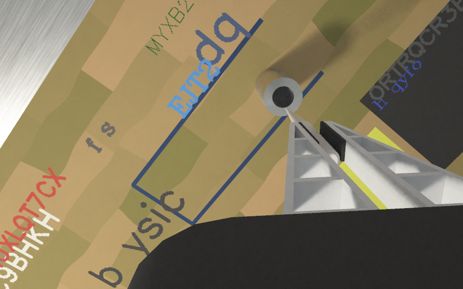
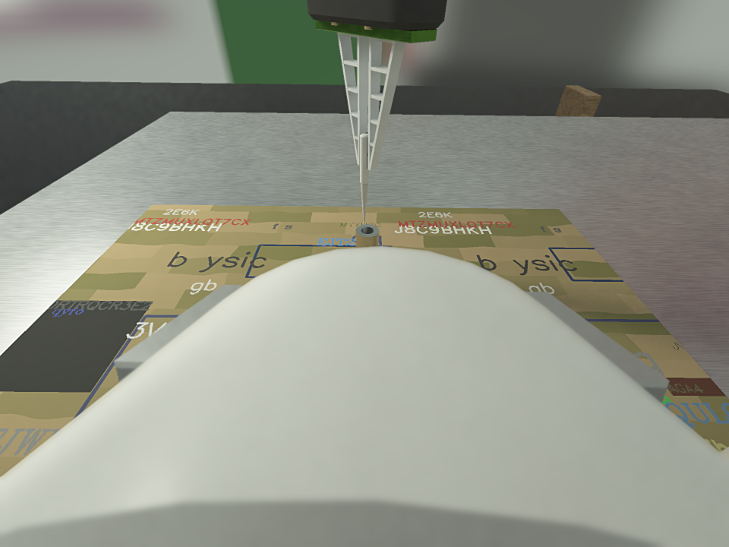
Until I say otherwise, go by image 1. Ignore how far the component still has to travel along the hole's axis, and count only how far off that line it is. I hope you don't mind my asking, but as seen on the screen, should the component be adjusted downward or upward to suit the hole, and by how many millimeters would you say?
Upward, 4 mm
